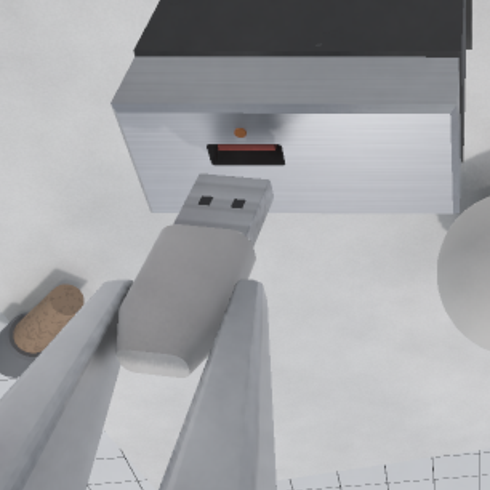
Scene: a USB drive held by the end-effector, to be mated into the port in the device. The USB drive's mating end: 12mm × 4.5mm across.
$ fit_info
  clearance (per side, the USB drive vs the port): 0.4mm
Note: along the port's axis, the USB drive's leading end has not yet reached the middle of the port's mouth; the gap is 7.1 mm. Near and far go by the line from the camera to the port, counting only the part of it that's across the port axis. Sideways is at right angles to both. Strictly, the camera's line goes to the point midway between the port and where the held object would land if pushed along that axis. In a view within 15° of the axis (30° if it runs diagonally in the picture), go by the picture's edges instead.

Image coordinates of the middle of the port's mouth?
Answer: (246, 155)
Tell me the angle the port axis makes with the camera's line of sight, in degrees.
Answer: 48°
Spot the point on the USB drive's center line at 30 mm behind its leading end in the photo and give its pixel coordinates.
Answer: (160, 349)
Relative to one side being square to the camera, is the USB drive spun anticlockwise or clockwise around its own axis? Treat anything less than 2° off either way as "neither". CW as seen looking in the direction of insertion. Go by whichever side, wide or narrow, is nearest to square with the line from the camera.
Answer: anticlockwise
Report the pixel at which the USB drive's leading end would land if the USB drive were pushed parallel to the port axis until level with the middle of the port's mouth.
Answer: (246, 153)
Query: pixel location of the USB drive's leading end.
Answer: (237, 185)
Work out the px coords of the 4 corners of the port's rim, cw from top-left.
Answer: (205, 144), (281, 144), (286, 166), (211, 165)
